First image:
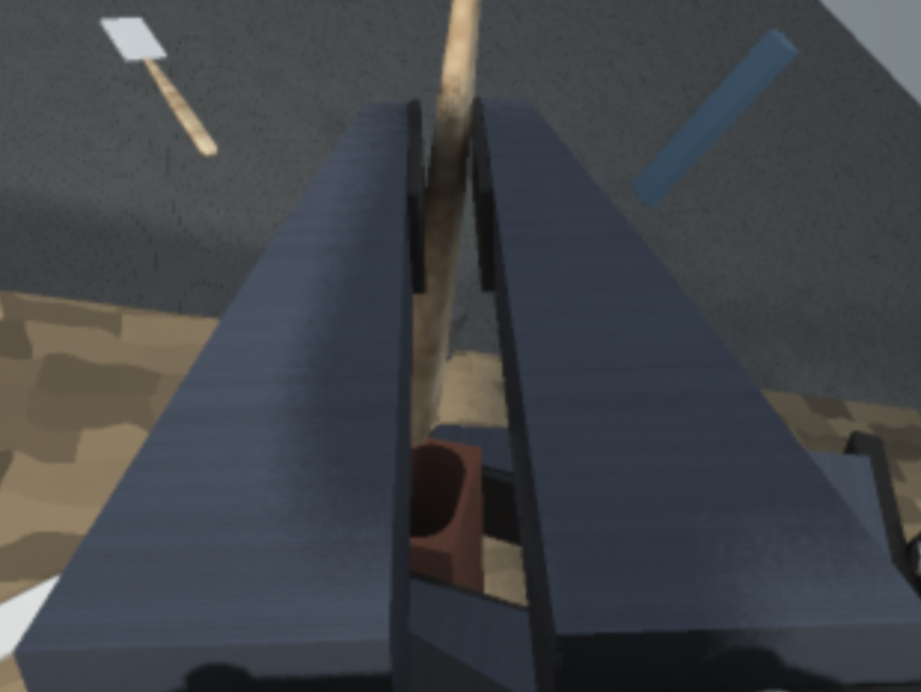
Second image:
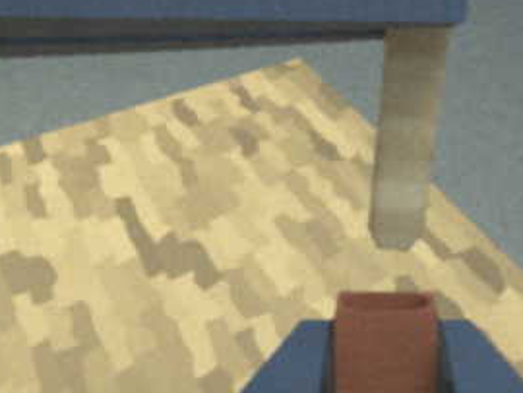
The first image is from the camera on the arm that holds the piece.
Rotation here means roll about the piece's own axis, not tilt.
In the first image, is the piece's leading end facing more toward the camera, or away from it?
away
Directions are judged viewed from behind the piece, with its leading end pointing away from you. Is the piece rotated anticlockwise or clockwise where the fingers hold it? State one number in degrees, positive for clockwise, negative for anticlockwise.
13.7
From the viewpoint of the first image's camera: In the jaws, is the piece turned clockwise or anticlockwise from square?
clockwise
